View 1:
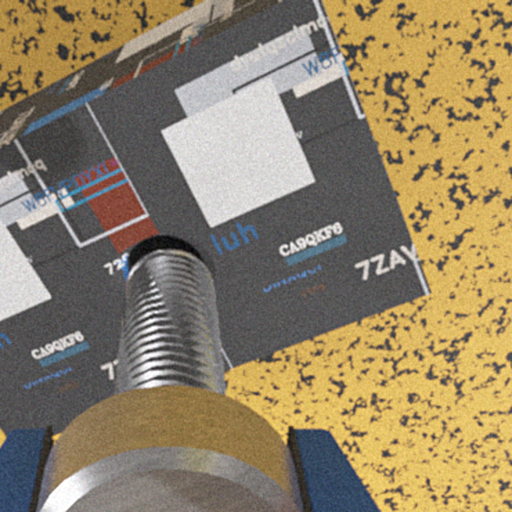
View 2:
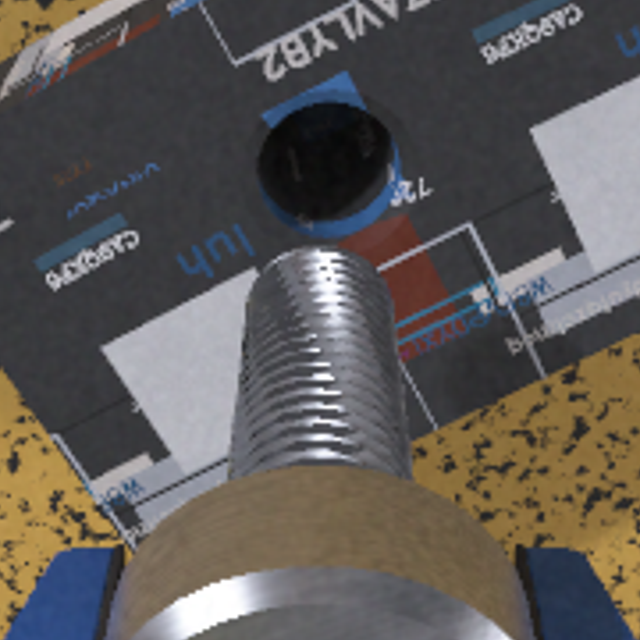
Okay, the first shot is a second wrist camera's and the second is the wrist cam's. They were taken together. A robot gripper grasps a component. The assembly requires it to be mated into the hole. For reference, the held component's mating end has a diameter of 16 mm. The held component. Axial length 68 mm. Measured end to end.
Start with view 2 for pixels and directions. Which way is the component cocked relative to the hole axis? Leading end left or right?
right
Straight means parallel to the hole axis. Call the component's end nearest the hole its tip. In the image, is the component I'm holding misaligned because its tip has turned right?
Yes
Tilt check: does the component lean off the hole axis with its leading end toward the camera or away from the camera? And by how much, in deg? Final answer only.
toward, 1°
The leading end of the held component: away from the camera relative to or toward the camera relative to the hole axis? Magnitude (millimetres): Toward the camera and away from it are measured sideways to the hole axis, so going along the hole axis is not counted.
away, 7.5 mm
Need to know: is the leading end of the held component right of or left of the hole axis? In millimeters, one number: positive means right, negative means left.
-4.5
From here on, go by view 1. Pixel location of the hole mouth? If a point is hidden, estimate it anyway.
(164, 278)
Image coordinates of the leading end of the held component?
(170, 289)
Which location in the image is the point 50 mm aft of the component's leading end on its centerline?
(170, 463)
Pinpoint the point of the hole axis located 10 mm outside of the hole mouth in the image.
(159, 302)
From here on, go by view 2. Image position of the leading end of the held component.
(320, 309)
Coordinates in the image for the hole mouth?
(330, 175)
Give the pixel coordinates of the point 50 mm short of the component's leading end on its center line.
(320, 597)
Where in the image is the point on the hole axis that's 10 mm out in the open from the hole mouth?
(337, 203)
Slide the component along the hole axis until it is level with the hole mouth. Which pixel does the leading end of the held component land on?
(306, 242)
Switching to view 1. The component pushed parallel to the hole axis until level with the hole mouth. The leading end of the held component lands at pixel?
(178, 240)
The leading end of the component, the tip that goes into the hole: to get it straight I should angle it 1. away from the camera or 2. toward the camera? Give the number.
2
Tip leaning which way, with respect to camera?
Away from the camera.
